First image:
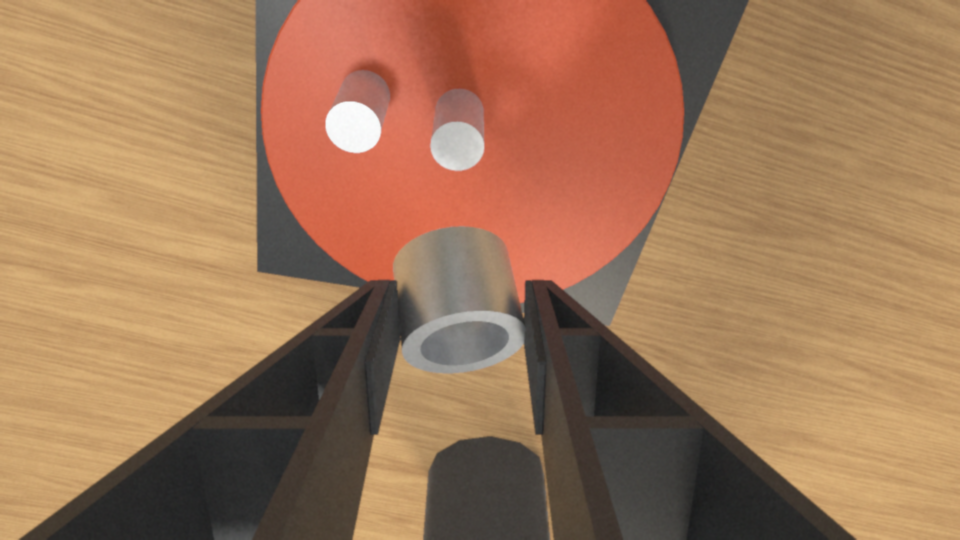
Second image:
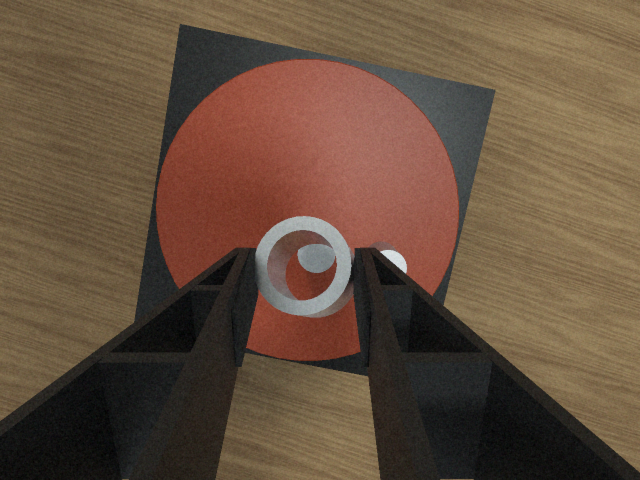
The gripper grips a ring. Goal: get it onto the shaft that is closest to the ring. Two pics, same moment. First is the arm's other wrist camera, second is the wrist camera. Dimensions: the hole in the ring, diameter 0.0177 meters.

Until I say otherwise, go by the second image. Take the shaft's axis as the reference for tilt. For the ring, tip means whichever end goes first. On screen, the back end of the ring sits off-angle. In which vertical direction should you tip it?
Down

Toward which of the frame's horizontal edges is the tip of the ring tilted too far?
Toward the bottom edge

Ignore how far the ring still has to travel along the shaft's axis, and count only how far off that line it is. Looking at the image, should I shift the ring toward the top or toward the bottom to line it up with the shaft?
Shift it toward the bottom of the image.

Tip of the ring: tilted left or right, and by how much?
Right by 9°

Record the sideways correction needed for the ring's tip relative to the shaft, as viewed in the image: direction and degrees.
Left, 9°

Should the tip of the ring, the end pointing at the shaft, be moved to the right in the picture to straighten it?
No
